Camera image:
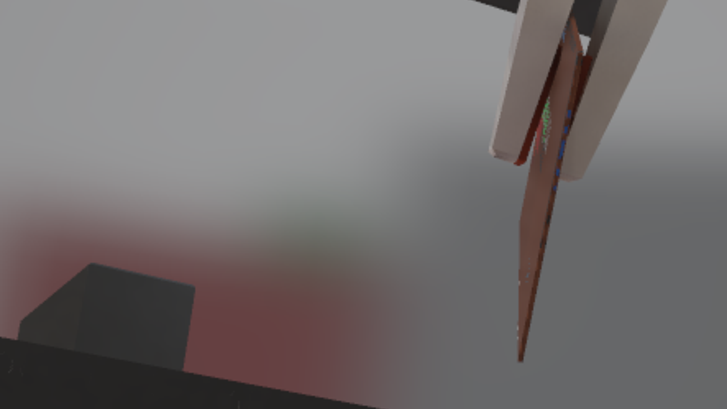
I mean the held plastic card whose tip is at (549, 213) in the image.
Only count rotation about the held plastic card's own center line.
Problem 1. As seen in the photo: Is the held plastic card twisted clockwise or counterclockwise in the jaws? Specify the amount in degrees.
counterclockwise, 9°
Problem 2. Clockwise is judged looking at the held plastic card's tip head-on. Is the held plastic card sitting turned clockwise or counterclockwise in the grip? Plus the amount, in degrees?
counterclockwise, 9°
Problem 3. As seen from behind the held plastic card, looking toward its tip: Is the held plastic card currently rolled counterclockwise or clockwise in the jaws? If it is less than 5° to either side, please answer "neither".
clockwise
